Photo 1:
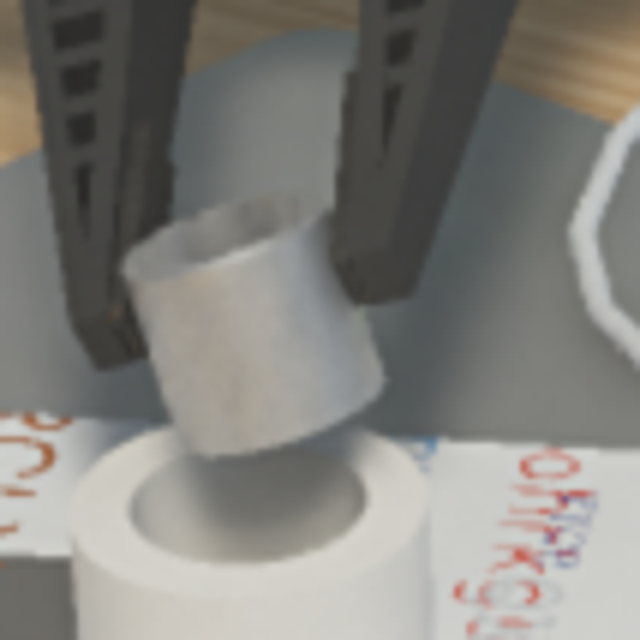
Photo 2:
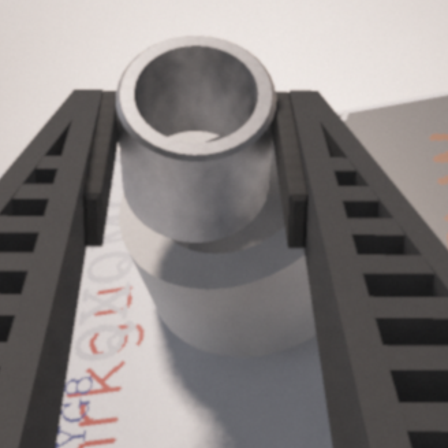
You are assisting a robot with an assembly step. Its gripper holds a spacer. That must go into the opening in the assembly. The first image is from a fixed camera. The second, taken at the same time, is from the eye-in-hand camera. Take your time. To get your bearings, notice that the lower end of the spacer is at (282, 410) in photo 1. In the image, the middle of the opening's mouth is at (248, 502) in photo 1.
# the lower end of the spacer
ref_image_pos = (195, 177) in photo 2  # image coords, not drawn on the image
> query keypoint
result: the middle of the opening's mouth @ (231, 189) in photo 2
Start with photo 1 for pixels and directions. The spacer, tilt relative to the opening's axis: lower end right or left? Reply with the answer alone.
Right
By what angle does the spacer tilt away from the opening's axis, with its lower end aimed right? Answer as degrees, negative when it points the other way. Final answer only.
14
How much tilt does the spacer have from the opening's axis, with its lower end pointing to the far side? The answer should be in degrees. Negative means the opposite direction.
-12
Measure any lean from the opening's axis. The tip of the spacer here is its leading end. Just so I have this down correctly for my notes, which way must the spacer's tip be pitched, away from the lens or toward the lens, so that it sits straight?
Away
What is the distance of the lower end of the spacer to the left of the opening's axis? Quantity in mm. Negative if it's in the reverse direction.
-4
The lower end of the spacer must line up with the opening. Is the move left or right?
Left
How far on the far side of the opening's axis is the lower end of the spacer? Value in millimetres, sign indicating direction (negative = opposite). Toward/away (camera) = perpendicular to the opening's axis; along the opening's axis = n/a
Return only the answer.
3
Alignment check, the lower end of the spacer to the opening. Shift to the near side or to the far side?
Near side
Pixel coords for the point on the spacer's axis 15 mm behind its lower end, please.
(233, 263)
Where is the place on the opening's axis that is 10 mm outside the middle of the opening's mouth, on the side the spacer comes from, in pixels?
(241, 410)
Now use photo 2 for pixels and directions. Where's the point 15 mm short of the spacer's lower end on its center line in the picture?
(195, 108)
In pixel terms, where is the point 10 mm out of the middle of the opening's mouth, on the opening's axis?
(212, 140)
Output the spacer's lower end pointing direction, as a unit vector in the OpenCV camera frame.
[0.00, 0.72, 0.69]
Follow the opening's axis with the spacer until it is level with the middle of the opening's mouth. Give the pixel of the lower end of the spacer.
(211, 214)
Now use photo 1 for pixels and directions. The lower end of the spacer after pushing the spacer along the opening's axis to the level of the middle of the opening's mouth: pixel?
(286, 481)
